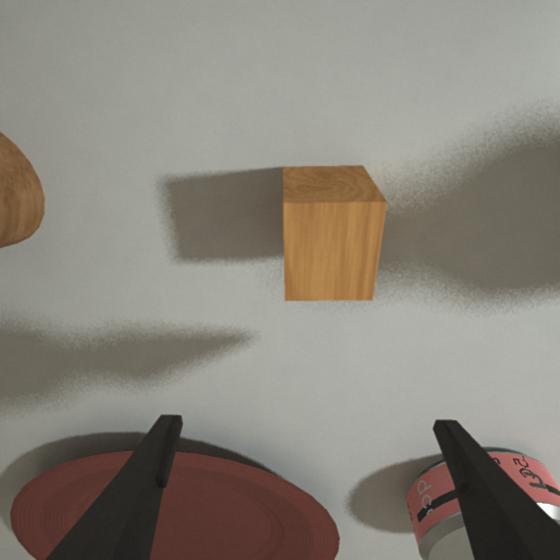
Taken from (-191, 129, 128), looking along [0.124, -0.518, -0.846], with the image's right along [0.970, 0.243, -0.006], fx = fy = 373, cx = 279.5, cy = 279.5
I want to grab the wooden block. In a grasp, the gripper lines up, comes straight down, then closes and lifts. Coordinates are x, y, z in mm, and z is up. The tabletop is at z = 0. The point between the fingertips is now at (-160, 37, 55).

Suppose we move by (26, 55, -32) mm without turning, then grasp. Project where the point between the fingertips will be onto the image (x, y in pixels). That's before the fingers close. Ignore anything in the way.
(433, 234)

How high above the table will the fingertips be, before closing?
23 mm

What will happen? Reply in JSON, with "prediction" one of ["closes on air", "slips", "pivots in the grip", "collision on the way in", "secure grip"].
{"prediction": "collision on the way in"}
